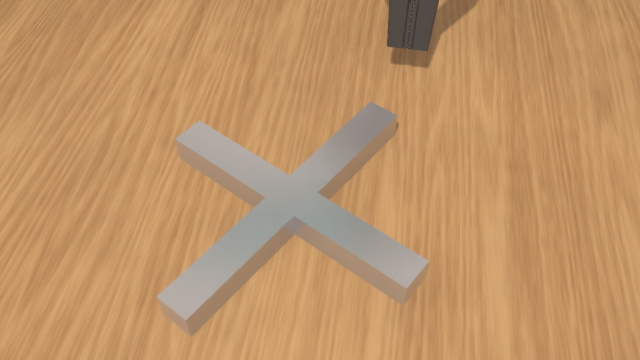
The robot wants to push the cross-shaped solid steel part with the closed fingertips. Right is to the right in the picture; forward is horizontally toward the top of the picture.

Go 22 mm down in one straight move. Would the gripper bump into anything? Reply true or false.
true
